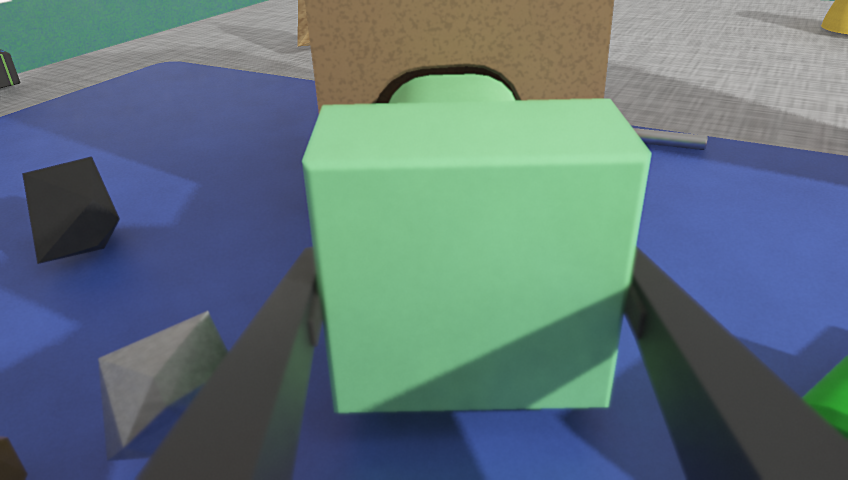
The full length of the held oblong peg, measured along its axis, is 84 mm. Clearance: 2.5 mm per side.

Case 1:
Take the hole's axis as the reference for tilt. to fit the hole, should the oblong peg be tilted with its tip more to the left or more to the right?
left

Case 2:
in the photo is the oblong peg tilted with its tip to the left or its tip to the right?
right

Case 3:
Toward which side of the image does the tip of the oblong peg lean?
Right

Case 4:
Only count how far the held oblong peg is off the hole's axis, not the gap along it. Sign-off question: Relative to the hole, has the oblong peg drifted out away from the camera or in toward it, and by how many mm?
In toward the camera, 1.3 mm

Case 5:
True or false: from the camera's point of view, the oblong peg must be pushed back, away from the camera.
True

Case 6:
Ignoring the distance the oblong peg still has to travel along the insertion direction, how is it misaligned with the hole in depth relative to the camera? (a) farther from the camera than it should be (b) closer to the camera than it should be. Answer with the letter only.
b

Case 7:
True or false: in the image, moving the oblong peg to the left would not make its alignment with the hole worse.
True
